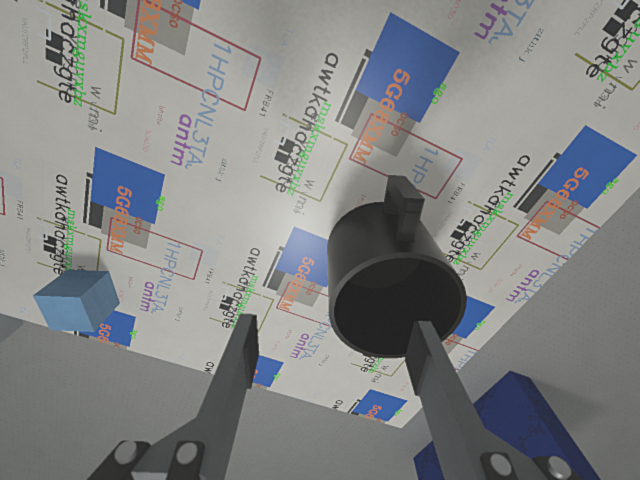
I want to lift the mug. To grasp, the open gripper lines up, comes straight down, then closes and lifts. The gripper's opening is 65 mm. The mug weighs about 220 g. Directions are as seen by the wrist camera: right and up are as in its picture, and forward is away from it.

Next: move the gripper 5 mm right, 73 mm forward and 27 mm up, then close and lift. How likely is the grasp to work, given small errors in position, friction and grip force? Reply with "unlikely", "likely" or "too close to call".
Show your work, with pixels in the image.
Open fingertips: [288, 259] and [384, 264]
Their height above the table: 57 mm
Way in: clear.
The fingers overlap it by 23 mm from their tips.
Width at the pads: 15 mm
Once gripped, the pads press on it head-on.
Weight: about 220 g
Center of mass: [384, 263], 38 mm horizontally from the middle of where it's gripped
The pads can hold that.
Answer: likely
